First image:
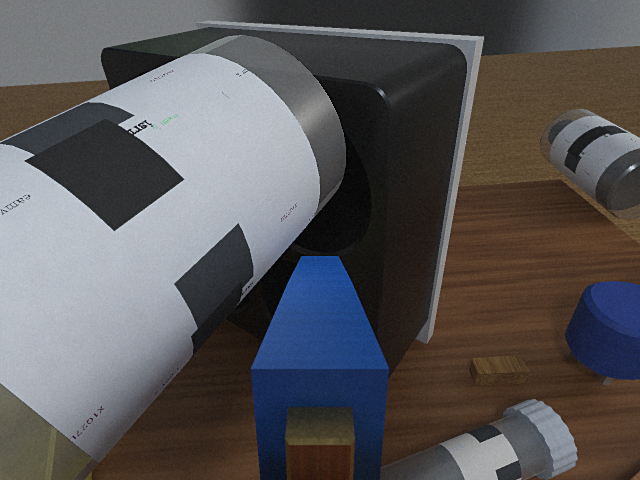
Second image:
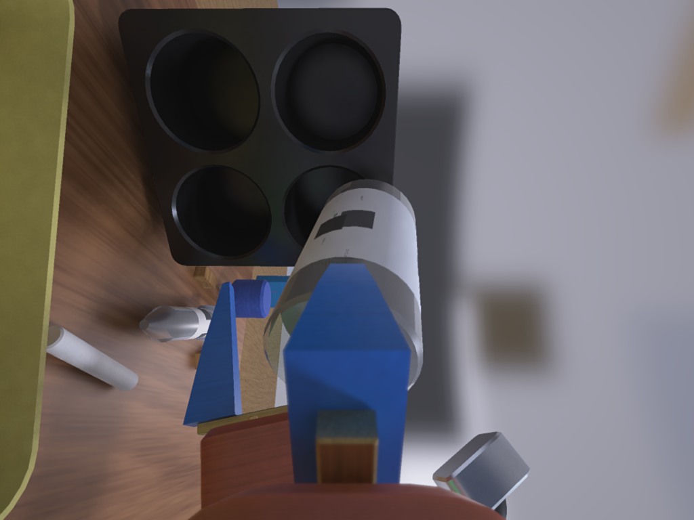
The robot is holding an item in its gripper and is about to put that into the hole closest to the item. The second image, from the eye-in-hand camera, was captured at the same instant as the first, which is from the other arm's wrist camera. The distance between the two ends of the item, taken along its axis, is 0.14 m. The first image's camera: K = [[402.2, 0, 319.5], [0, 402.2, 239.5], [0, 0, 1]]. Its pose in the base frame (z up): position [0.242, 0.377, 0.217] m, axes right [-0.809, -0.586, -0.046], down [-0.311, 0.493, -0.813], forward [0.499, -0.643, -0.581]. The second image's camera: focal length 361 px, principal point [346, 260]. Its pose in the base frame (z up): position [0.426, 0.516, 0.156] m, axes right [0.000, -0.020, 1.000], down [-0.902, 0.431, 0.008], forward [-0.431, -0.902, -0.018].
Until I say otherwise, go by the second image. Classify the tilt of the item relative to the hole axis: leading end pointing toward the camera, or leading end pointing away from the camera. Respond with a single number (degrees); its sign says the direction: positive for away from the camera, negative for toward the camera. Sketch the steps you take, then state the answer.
If it were straight, the item would be seen about 20° from end-on
It's seen about 26° from end-on
Its back end leans 26 - 20 = 6° away from the camera, so its leading end points toward the camera
Final answer: -6
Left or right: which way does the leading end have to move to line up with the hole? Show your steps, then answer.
Leading end at [368, 223], hole at [330, 215]
Gap along the axis ≈ 13.3 mm
Pushed straight in, it lands at [367, 217]
Its miss has a component of 36.7 px right
Scale that way ≈ 1.37 px/mm
Offset = 36.7 / 1.37 = 26.8 mm
Final answer: left
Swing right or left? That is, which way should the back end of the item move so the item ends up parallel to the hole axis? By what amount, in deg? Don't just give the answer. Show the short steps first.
Leading end at [368, 223]
50 mm back along its center line: [360, 259]
If it were straight, that would be at [370, 252]
The difference has a component of 9.7 px left
At about 1.73 px/mm, that's 9.7 / 1.73 = 5.6 mm
Its back end leans asin(5.6 / 50) = 6° that way, so its leading end points right
Final answer: right, 6°
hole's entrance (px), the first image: [295, 183]
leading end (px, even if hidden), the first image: [267, 132]
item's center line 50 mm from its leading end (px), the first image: [164, 211]
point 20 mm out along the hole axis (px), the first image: [262, 204]
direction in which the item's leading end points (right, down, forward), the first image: [0.50, -0.61, 0.62]
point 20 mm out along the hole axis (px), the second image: [329, 225]
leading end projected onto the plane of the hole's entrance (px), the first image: [291, 120]
